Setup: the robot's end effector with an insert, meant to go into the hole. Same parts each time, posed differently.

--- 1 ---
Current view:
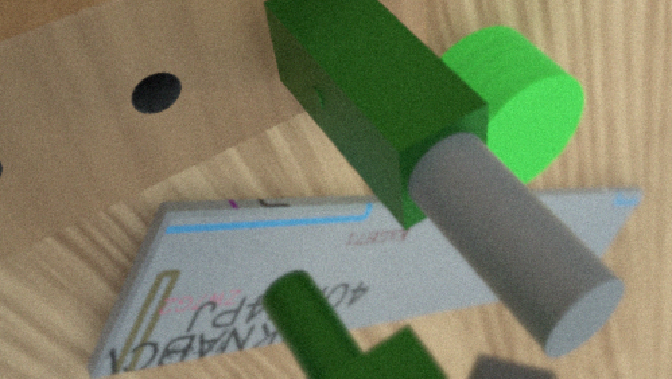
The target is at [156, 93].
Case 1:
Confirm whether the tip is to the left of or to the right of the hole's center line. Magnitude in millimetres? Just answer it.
0.0 mm
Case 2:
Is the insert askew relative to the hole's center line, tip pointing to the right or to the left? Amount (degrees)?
0°
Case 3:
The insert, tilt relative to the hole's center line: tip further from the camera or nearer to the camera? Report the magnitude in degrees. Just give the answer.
0°
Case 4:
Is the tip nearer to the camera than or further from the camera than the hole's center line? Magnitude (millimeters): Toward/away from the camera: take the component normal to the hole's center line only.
0.0 mm
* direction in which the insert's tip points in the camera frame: [-0.59, -0.54, 0.60]

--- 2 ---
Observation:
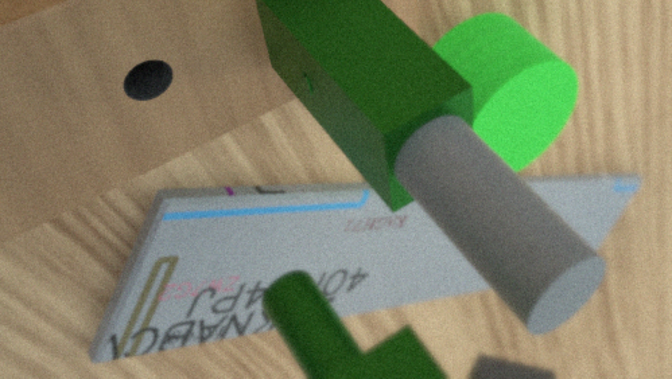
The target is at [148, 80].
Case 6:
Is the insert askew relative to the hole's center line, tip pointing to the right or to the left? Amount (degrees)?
0°
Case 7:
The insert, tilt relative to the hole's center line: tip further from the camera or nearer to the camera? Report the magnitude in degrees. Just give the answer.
0°
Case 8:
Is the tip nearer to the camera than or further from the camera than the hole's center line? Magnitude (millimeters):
0.1 mm further
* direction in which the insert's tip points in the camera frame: [-0.59, -0.54, 0.60]

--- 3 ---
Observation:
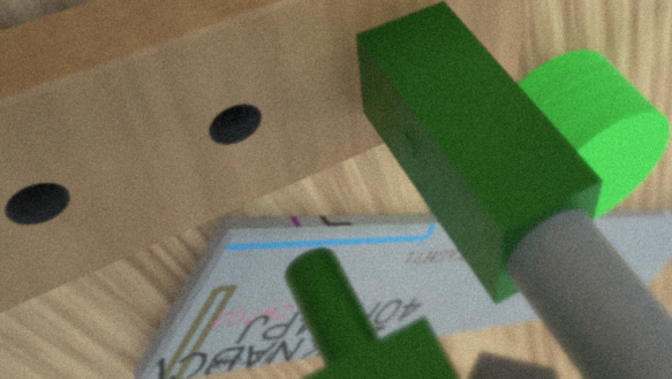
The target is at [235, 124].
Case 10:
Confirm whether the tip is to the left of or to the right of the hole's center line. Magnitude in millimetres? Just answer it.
0.1 mm left
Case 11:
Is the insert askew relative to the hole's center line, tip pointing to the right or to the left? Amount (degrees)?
2° right
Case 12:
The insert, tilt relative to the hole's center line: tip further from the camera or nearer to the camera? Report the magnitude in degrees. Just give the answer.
1° further
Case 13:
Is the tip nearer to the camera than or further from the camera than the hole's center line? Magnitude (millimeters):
0.1 mm further
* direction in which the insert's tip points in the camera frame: [-0.49, -0.61, 0.62]

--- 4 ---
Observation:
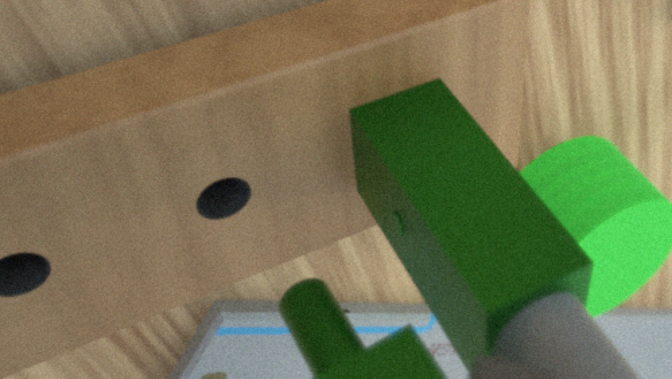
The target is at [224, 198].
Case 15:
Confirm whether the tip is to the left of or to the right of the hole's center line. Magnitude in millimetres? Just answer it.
2.4 mm right
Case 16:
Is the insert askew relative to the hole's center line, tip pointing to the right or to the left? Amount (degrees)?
3° left
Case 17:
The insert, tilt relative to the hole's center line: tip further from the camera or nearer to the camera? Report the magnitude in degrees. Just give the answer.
4° further
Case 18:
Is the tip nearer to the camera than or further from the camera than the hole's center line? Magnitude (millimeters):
1.4 mm further
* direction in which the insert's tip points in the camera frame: [-0.52, -0.48, 0.71]

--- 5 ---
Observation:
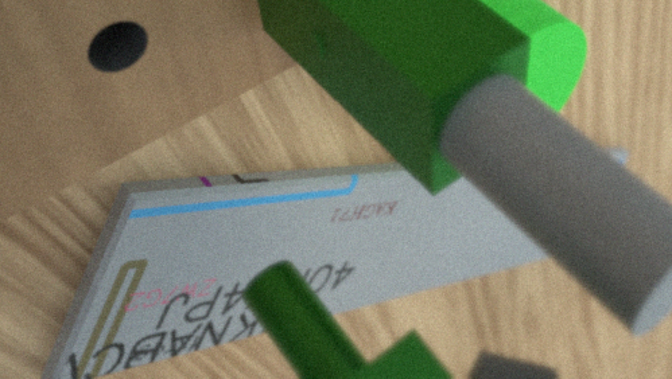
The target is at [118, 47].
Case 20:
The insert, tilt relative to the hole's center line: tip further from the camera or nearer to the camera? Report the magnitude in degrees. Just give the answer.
9° nearer
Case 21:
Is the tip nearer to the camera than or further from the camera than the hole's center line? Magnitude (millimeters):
7.6 mm further
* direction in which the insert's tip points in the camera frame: [-0.65, -0.64, 0.42]

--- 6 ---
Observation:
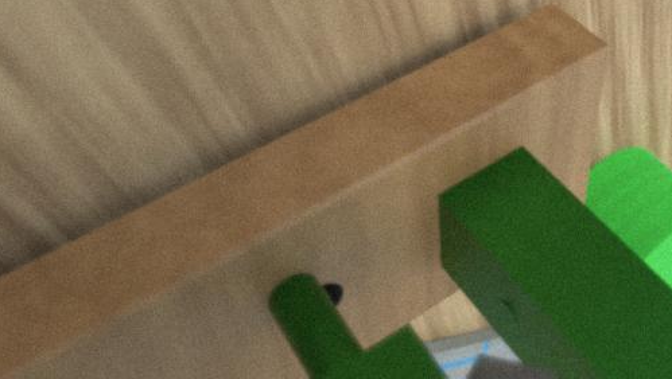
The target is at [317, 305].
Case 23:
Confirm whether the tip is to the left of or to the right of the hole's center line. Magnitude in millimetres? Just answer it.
1.1 mm left
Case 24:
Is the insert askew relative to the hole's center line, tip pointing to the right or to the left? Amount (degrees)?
1° right
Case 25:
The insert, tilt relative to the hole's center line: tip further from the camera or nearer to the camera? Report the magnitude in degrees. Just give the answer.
3° further
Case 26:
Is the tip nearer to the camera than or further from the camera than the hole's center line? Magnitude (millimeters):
4.2 mm nearer
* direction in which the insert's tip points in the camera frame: [-0.56, -0.52, 0.64]

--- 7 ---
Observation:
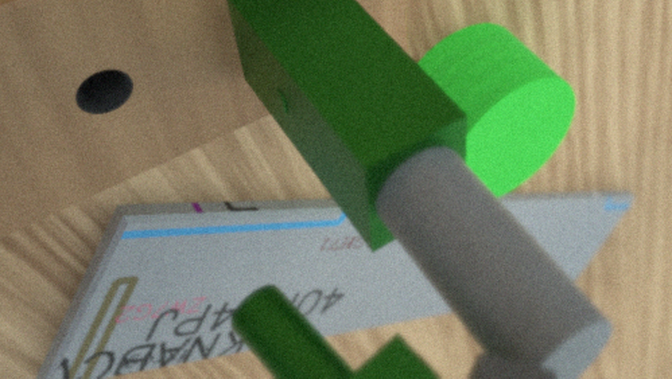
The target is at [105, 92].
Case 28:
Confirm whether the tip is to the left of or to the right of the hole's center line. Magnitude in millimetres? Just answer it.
1.7 mm right
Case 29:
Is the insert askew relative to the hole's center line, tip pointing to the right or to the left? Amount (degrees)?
9° left
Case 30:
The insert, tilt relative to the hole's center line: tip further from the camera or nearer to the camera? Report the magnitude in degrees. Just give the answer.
5° nearer
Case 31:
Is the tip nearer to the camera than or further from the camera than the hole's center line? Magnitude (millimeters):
3.1 mm further
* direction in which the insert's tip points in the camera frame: [-0.71, -0.54, 0.46]

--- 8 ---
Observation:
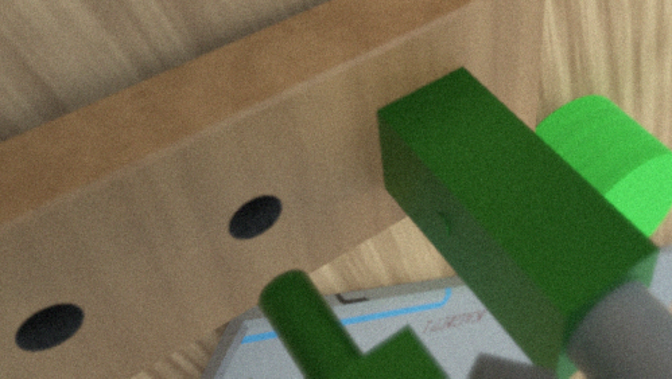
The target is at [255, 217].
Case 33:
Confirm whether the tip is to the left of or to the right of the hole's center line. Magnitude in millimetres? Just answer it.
1.3 mm left
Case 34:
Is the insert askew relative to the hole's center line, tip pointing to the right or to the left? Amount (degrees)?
1° left
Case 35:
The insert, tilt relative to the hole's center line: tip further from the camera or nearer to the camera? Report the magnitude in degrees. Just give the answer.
1° nearer
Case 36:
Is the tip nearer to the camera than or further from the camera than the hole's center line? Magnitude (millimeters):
0.9 mm nearer
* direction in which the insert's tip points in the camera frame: [-0.60, -0.55, 0.58]
